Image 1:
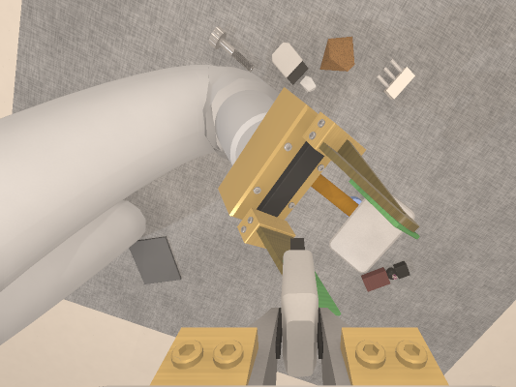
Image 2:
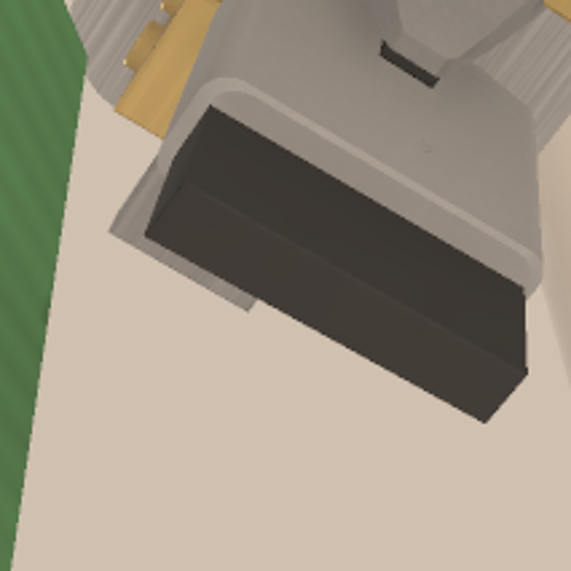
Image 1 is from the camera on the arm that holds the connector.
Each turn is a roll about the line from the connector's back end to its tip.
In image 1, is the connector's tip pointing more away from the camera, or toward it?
Away
